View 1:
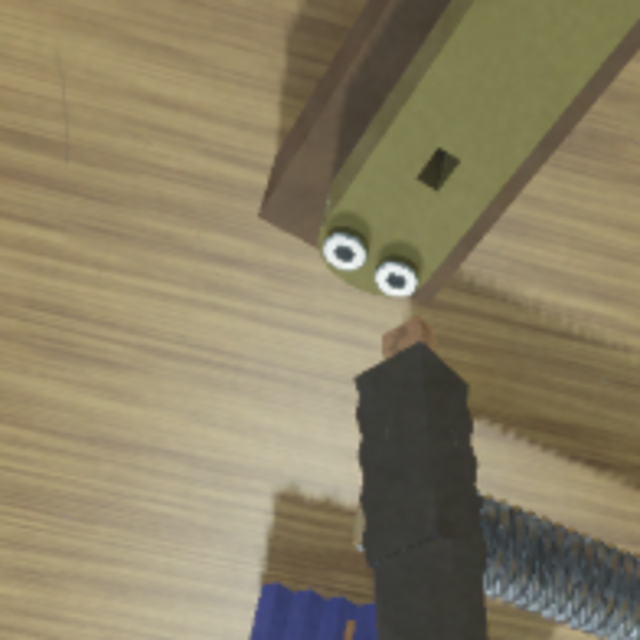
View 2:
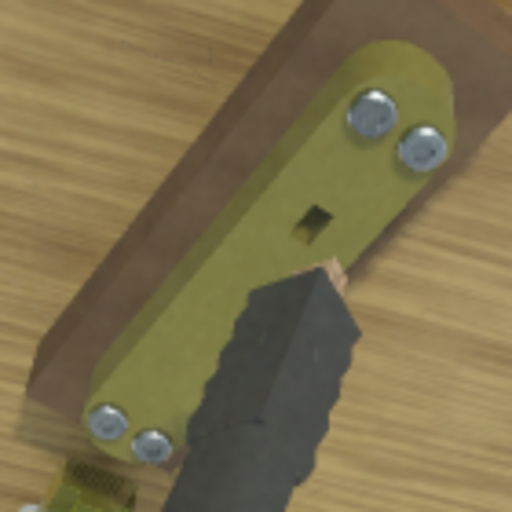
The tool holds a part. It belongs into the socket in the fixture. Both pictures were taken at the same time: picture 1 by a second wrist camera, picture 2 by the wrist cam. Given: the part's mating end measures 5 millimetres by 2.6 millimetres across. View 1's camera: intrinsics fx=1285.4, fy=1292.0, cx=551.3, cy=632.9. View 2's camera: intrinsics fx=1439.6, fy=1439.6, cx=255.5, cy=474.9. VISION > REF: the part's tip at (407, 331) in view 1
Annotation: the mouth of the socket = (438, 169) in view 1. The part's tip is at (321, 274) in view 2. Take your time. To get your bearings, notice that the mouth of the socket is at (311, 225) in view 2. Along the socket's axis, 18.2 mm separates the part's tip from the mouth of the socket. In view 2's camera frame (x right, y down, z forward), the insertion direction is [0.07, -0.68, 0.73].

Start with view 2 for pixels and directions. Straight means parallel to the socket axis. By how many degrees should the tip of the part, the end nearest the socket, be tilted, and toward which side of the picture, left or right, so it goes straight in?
11.1° to the left
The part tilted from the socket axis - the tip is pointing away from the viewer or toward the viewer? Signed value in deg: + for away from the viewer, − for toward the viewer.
0.9
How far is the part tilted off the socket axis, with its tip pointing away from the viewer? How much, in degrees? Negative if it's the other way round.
0.9
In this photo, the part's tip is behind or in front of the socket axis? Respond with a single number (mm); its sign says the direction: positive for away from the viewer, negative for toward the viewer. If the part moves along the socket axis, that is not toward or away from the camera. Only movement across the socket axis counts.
-6.1
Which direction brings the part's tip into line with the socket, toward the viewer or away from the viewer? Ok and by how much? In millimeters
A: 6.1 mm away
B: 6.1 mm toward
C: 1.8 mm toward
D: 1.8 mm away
A
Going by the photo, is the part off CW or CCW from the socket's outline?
It's off 24.8° CW.
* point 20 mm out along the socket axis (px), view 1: (413, 301)
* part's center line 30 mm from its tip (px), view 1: (427, 567)
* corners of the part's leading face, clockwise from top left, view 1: (381, 335), (419, 313), (434, 328), (396, 349)
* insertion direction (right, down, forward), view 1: [0.08, -0.85, 0.52]
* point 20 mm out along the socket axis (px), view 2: (303, 332)
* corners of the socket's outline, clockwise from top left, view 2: (314, 203), (334, 216), (307, 247), (287, 234)
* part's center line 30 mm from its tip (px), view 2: (244, 461)
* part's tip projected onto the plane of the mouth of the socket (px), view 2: (326, 179)
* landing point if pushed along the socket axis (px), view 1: (429, 214)
